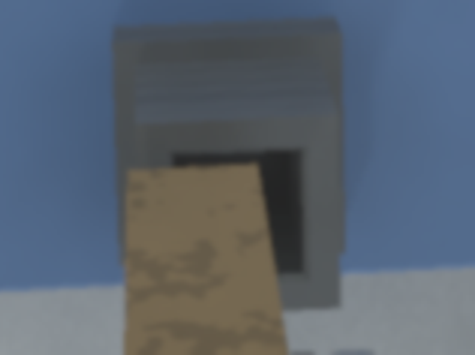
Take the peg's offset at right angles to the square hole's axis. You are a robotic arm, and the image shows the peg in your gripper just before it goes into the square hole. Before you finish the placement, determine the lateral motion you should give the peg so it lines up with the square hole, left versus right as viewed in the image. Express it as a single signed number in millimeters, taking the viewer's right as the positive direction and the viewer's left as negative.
+4 mm

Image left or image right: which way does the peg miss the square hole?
Image left

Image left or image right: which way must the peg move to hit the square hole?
Image right
